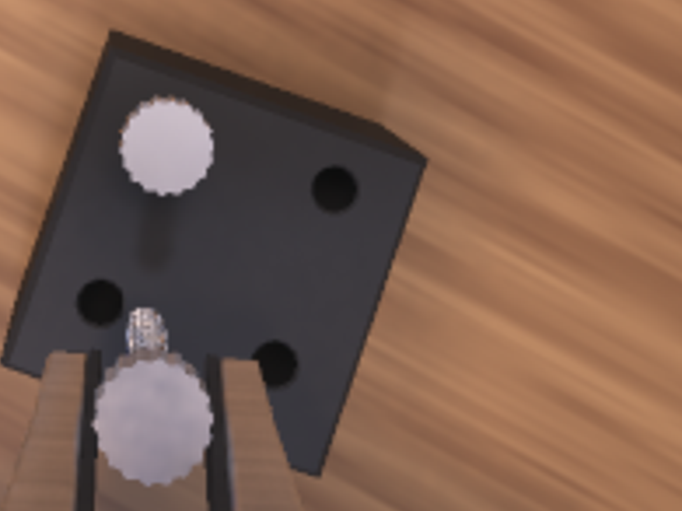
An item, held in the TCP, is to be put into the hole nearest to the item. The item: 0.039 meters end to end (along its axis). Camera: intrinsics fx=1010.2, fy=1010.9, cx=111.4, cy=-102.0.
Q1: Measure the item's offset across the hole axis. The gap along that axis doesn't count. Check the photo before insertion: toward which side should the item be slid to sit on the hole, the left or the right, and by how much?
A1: The left, 7.1 mm
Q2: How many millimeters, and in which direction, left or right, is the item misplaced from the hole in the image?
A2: 7.1 mm, right
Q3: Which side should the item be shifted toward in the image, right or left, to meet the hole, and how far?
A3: Left, 7.1 mm
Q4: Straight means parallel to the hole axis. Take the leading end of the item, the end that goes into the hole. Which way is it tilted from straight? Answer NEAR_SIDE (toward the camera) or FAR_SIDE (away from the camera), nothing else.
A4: FAR_SIDE
